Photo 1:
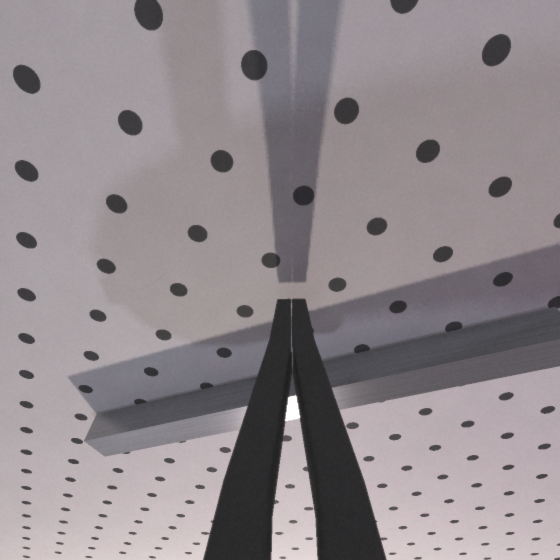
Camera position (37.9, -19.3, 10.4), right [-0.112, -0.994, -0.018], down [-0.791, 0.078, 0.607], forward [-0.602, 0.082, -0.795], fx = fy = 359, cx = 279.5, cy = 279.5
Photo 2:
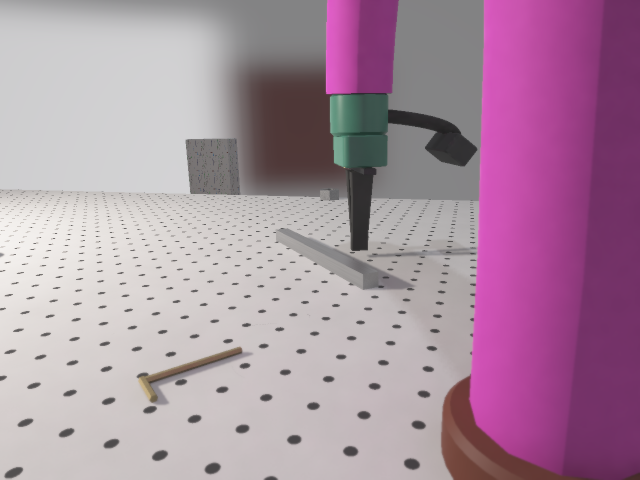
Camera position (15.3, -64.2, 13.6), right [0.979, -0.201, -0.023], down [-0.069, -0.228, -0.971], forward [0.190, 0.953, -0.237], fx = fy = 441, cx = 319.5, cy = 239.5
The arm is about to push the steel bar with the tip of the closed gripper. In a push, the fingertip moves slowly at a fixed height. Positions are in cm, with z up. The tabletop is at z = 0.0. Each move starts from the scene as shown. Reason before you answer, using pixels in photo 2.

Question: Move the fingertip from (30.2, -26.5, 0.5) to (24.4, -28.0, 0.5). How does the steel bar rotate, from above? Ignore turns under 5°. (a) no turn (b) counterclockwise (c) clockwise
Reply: Center of mass: (317, 253)
Path: (396, 272) to (341, 282)
Looking along the push, its line passes 9.3 cm left of the center of mass.
Pushing on the left turns it clockwise.
Answer: c

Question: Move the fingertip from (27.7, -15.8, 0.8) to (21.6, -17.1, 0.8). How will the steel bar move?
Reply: Center of mass: (317, 253)
Path: (342, 244) to (292, 250)
Looking along the push, its line passes 1.8 cm right of the center of mass.
Pushing on the right turns it counterclockwise.
Answer: It slides, and turns counterclockwise by about 20° (seen from above).
